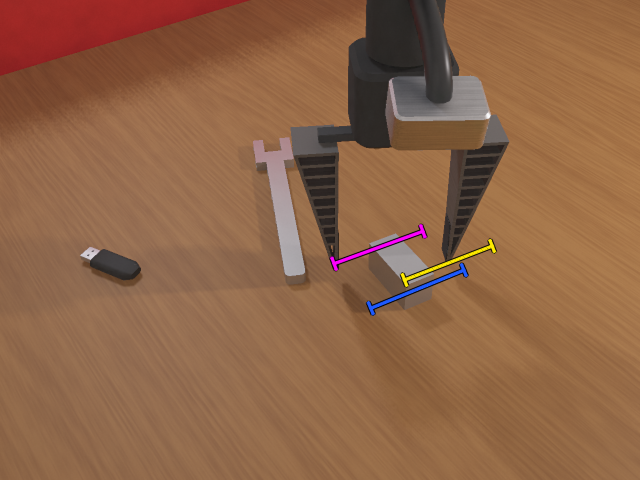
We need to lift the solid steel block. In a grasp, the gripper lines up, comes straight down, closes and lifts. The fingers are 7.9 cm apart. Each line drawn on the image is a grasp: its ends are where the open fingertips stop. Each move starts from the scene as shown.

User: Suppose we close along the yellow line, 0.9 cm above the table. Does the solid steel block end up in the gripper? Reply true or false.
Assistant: false

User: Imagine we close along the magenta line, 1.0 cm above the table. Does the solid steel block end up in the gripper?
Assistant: No.

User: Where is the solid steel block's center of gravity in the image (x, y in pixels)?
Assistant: (400, 270)
